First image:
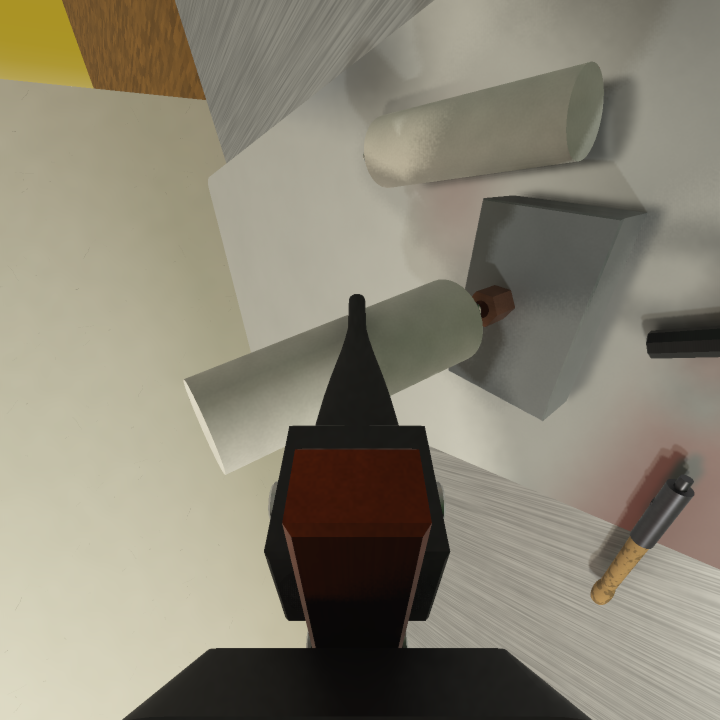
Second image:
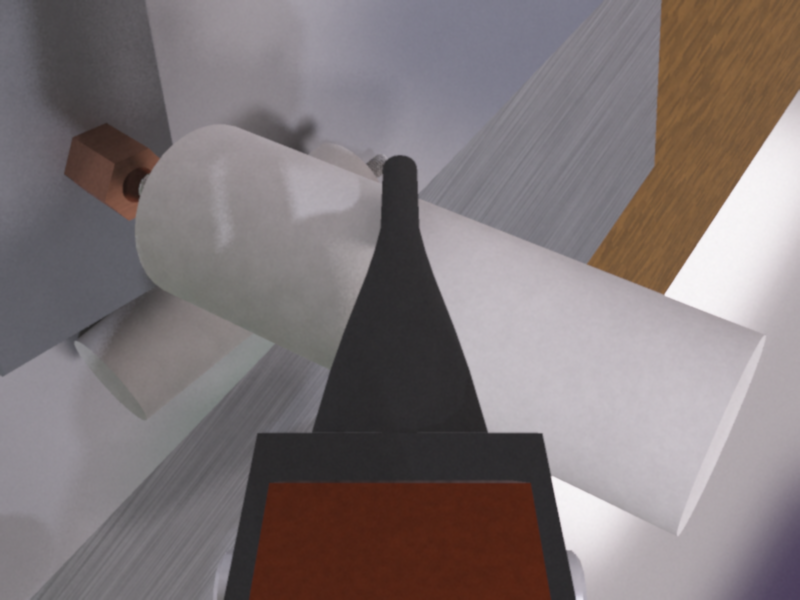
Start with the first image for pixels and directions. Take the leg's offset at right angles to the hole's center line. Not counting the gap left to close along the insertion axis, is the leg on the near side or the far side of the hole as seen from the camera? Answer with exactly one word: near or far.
far

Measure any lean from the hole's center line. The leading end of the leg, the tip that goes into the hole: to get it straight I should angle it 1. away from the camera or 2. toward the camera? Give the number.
1

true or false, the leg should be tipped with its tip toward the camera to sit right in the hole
false

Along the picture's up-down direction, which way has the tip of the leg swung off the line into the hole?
Upward

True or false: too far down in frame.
False

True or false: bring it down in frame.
True

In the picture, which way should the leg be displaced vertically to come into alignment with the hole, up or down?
Down
